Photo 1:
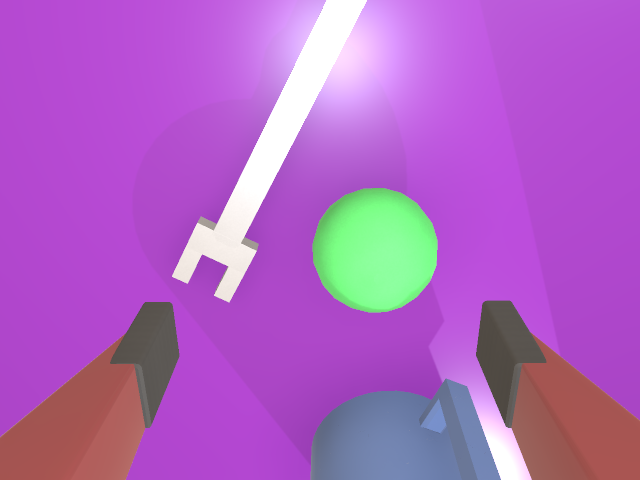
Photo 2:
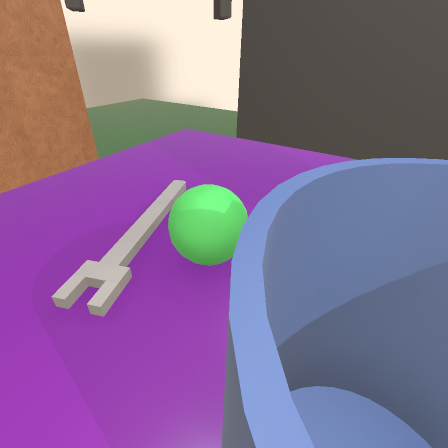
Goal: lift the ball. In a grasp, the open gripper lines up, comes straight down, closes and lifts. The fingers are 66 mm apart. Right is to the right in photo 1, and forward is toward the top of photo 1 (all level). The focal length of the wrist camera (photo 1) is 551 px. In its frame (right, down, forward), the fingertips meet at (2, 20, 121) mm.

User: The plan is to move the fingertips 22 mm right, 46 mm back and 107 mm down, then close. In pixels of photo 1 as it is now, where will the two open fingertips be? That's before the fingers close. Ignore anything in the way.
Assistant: (299, 282) and (453, 282)

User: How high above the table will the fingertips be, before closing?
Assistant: 30 mm

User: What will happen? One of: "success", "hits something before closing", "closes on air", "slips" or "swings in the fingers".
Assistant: success

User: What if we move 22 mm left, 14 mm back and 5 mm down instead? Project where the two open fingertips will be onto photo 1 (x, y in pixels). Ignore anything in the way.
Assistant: (96, 366) and (372, 366)

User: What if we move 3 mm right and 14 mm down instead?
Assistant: (204, 298) and (477, 297)

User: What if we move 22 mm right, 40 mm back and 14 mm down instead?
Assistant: (286, 425) and (531, 425)

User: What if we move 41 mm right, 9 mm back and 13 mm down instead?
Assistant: (358, 333) and (627, 332)
